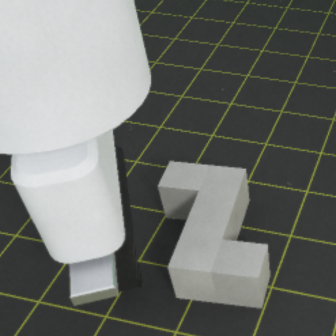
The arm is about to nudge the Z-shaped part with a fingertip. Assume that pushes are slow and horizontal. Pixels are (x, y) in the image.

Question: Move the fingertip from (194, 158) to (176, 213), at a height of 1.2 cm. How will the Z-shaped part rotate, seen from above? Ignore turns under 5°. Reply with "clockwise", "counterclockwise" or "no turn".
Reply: counterclockwise
